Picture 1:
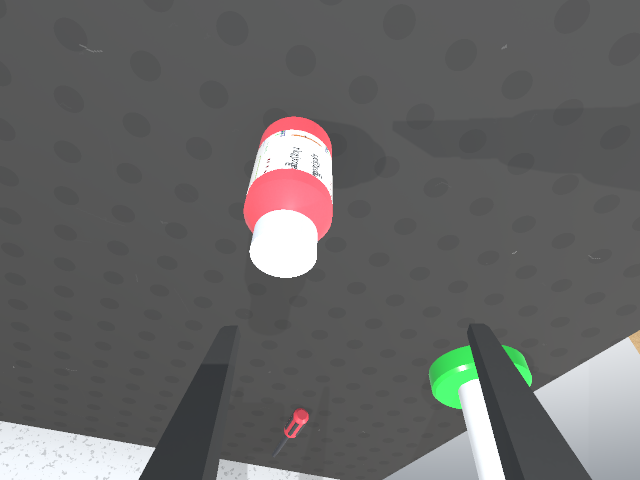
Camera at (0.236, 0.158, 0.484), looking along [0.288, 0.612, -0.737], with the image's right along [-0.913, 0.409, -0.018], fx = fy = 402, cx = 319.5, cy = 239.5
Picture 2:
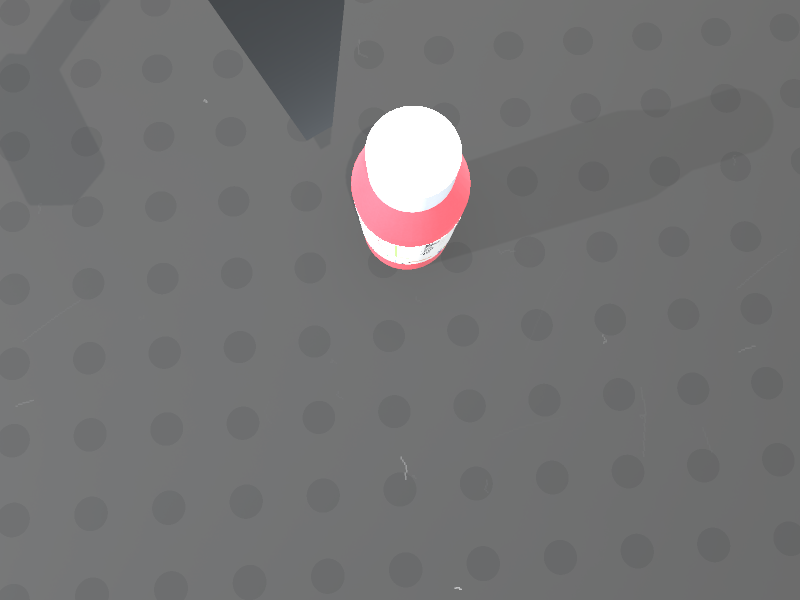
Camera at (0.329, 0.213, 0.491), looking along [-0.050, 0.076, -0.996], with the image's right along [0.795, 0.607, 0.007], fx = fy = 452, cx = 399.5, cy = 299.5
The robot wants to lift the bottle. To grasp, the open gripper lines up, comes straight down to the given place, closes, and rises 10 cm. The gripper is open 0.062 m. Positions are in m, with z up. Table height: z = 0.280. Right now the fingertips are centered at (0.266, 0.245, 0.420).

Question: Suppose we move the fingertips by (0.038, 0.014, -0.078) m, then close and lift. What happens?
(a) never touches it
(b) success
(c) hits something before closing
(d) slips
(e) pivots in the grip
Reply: b

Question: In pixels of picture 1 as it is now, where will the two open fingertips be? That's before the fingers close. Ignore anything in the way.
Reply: (213, 223) and (346, 221)
